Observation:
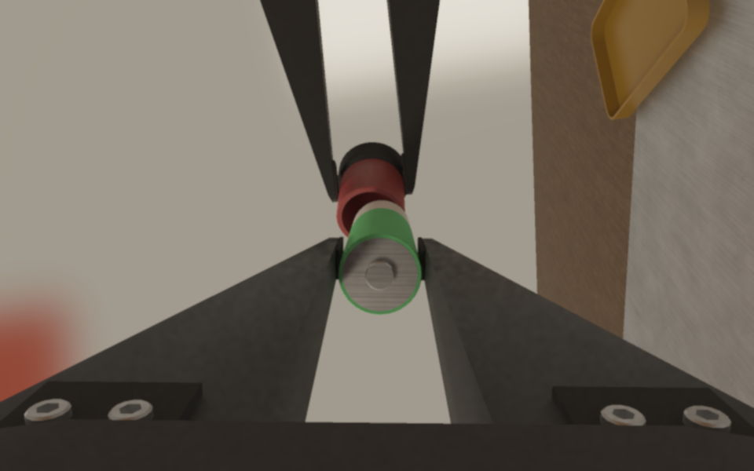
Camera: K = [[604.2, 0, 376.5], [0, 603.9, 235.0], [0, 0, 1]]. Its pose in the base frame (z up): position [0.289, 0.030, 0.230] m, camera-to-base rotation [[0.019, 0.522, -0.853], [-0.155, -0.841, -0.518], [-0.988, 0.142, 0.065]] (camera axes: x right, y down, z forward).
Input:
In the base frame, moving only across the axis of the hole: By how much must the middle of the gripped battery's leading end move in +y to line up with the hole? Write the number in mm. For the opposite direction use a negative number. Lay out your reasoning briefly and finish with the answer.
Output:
Move right ≈ -4.1 mm, along [0.03, -0.18, -0.98]
Move away from the camera ≈ 0.0 mm, along [-0.03, -0.98, 0.18]
y: -4.1 × -0.18 + 0.0 × -0.98 = 0.7 mm
=> 0.7
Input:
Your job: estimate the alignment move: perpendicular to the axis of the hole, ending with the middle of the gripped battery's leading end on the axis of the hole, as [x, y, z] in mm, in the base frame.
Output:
[-0.1, 0.8, 4.0]
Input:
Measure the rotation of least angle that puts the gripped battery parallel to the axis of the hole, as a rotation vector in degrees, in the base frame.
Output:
[1, -4, -23]
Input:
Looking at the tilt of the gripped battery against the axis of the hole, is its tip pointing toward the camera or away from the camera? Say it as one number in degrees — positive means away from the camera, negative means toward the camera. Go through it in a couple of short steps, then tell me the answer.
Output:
If it were straight, the gripped battery would be seen about 32° from end-on
It's seen about 9° from end-on
Its back end leans 32 - 9 = 23° toward the camera, so its tip points away from the camera
=> 23
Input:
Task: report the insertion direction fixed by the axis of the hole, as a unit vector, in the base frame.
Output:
[-1.00, 0.02, -0.04]
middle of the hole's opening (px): (370, 217)
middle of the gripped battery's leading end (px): (381, 228)
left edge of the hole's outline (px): (341, 216)
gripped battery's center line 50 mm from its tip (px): (380, 258)
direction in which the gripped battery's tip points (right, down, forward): [0.01, -0.18, 0.98]
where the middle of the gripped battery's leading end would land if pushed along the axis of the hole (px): (381, 217)
